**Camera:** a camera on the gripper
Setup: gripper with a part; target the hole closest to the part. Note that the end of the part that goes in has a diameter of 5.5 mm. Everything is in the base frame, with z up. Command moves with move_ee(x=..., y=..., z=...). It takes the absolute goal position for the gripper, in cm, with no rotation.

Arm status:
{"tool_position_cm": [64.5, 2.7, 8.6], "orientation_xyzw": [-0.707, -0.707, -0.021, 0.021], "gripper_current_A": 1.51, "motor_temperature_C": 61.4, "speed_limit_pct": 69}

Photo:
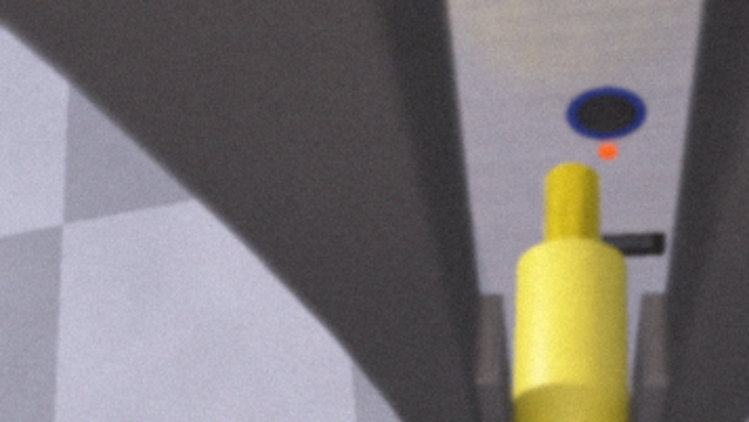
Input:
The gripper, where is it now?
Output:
[64.5, 2.7, 8.6]
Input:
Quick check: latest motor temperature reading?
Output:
61.4 C
